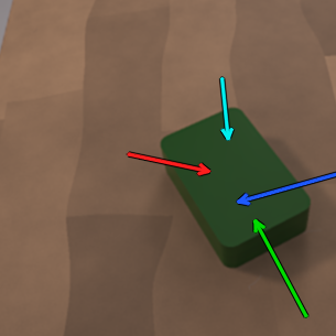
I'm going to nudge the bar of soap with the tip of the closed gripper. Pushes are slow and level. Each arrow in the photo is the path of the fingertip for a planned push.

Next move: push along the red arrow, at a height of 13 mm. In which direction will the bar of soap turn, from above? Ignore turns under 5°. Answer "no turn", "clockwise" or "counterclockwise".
clockwise
